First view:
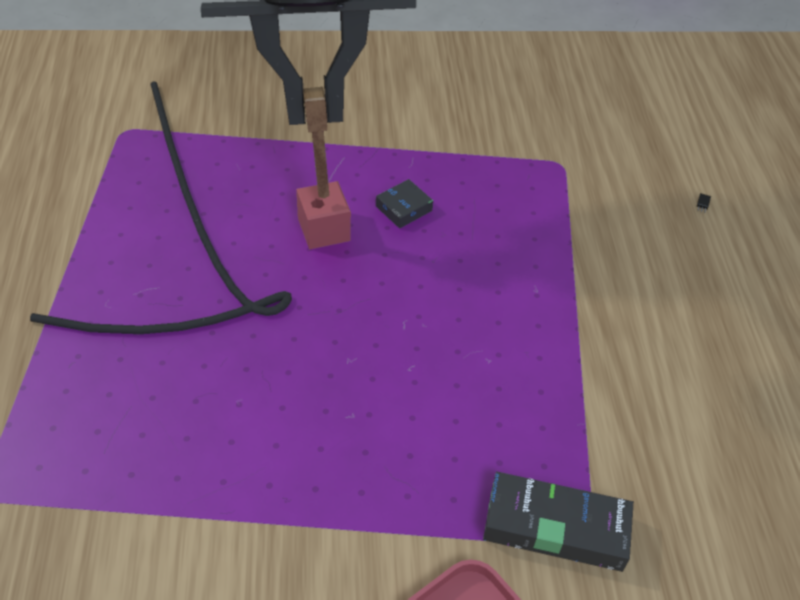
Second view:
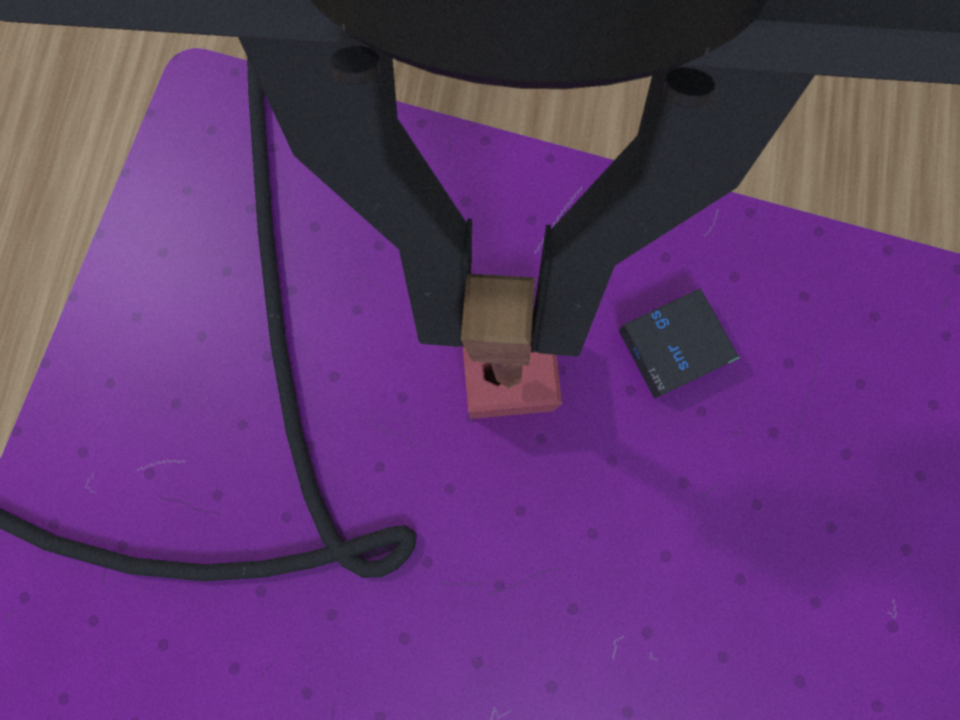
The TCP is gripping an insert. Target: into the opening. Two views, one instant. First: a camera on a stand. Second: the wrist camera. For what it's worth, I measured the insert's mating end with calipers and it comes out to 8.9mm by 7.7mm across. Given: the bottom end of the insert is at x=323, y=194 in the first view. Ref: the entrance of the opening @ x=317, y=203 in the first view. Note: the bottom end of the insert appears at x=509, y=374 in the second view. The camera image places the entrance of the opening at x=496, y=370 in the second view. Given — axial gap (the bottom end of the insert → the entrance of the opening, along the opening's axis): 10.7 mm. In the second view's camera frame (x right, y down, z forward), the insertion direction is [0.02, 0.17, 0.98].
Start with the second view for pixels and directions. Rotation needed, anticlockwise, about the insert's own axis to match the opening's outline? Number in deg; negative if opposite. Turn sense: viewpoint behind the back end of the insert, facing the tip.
10

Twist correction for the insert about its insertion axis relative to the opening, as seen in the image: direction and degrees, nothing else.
counterclockwise 10°

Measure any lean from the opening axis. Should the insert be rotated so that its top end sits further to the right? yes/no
yes

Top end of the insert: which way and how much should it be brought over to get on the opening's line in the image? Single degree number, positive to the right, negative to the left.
3°

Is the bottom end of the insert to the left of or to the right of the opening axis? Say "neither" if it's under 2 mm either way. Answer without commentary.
right

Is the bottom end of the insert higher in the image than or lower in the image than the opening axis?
lower

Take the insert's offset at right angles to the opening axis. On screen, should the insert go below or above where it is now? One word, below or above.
above
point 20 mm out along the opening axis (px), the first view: x=317, y=182
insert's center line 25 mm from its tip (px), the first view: x=321, y=167
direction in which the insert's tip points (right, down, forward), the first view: [0.01, 0.63, 0.78]
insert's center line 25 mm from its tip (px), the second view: x=507, y=361
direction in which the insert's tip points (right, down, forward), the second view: [0.07, 0.17, 0.98]
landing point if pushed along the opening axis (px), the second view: x=508, y=379
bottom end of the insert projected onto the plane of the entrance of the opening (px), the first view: x=324, y=205

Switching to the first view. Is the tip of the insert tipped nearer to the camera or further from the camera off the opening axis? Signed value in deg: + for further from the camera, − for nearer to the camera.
1
